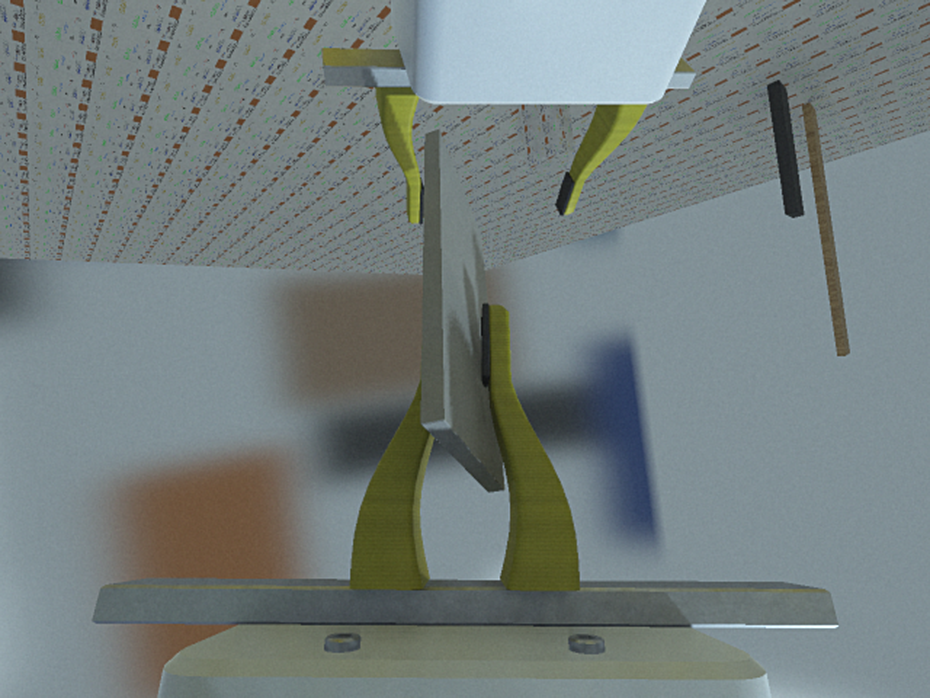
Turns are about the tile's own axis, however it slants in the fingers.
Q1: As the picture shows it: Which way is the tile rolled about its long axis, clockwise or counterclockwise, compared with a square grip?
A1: Counterclockwise

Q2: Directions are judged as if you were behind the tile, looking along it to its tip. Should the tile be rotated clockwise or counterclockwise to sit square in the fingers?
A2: Clockwise
